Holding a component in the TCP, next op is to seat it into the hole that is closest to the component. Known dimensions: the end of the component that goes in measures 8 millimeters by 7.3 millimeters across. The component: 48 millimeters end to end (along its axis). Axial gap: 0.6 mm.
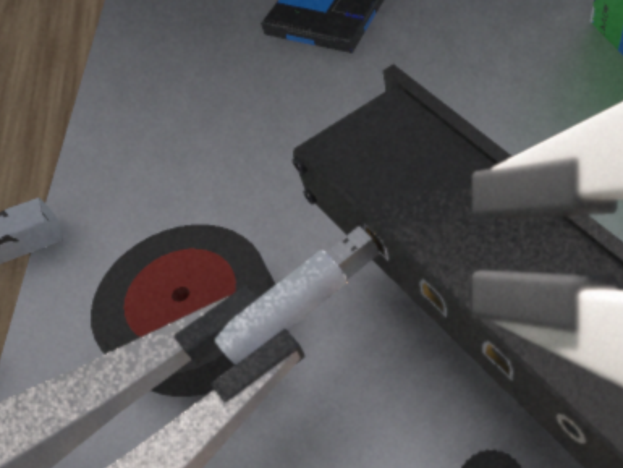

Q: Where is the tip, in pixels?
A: (368, 238)

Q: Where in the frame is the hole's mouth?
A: (375, 240)

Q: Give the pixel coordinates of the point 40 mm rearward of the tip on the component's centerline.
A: (251, 332)

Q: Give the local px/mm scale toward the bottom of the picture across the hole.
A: 3.6

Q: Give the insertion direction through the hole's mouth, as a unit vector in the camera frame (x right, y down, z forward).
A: [0.72, -0.58, 0.39]

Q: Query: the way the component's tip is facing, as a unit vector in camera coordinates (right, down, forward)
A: [0.73, -0.63, 0.28]

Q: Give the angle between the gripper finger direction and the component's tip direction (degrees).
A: 7 deg

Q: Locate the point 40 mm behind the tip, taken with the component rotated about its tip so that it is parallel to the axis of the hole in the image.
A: (247, 326)

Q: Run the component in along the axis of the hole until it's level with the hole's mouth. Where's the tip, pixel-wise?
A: (370, 237)

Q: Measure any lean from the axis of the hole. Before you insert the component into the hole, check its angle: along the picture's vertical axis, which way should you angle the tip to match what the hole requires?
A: Down

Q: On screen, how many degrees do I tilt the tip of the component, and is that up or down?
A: 3°, down

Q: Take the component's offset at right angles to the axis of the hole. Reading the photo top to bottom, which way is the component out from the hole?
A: Toward the top

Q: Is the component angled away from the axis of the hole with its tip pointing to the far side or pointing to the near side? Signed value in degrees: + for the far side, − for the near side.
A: -6

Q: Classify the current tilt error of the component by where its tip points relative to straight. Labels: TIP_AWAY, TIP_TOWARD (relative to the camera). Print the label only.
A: TIP_TOWARD

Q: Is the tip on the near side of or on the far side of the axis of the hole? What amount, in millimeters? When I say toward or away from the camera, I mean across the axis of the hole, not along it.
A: Far side, 2 mm
